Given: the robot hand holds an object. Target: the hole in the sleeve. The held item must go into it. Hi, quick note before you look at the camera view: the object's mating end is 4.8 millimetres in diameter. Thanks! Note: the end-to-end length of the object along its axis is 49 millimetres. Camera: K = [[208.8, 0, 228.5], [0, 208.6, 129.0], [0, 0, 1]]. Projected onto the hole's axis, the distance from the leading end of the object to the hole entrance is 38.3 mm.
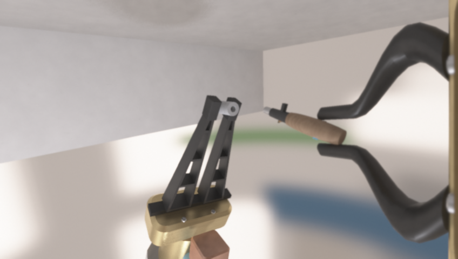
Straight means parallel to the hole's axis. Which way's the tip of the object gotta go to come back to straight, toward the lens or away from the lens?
Away
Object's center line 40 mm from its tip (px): (323, 131)

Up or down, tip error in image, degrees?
Up 10°

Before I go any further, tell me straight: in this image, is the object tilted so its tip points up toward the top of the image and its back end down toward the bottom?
Yes
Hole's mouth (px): (233, 109)
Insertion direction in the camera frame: [-0.55, -0.17, 0.82]
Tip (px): (265, 109)
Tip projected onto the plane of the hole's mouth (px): (232, 105)

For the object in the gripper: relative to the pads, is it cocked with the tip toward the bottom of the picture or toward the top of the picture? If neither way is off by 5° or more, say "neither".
Up
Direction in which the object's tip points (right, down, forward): [-0.62, -0.34, 0.71]
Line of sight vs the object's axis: 52°
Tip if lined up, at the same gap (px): (266, 114)
